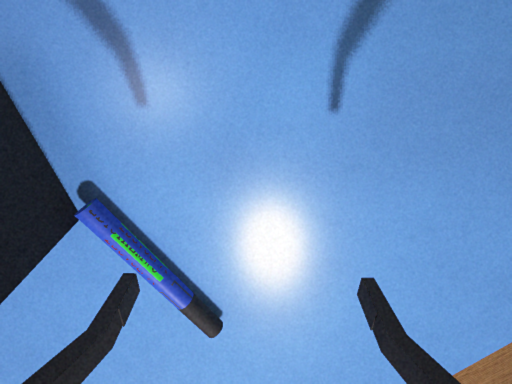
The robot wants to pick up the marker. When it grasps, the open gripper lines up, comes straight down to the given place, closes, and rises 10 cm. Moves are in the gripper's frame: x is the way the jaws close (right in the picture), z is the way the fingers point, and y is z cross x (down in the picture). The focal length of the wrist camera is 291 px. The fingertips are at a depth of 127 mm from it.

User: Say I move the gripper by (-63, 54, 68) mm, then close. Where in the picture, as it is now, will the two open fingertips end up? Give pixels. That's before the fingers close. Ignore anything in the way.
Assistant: (97, 263) and (229, 266)

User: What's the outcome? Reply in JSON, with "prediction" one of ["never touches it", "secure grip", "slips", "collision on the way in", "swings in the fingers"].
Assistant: {"prediction": "secure grip"}

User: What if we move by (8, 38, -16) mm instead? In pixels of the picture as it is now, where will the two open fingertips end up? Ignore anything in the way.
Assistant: (157, 371) and (370, 374)

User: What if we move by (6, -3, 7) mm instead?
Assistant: (155, 266) and (368, 270)

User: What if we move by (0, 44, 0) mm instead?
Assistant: (152, 345) and (341, 347)

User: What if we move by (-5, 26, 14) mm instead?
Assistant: (147, 297) and (331, 300)
